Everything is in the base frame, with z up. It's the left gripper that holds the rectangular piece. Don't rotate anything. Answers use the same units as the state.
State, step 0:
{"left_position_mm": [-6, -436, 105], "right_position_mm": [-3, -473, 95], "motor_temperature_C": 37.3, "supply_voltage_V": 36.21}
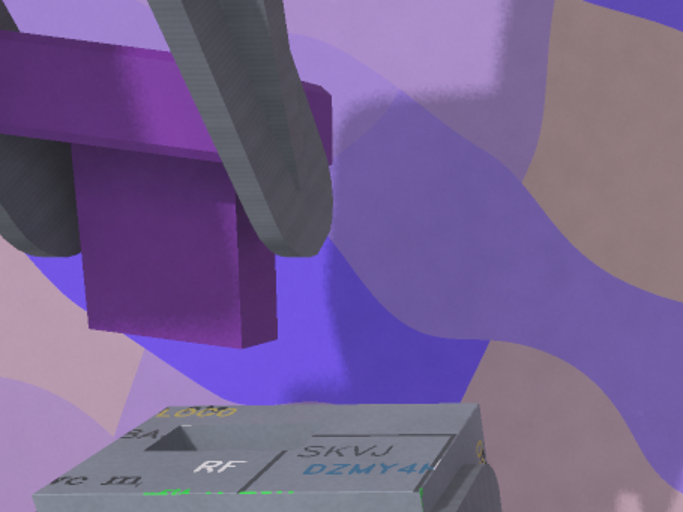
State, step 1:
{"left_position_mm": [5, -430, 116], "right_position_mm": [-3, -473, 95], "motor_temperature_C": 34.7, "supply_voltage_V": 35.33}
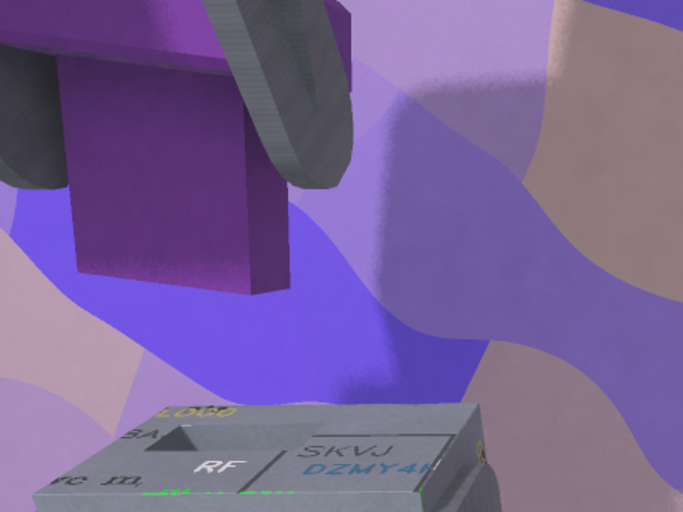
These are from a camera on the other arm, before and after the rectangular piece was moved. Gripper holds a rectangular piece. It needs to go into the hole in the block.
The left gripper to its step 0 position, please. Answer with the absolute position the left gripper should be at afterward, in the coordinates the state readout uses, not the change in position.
[-6, -436, 105]
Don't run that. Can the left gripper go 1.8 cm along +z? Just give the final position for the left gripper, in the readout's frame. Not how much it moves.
[5, -430, 134]
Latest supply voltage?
35.33 V
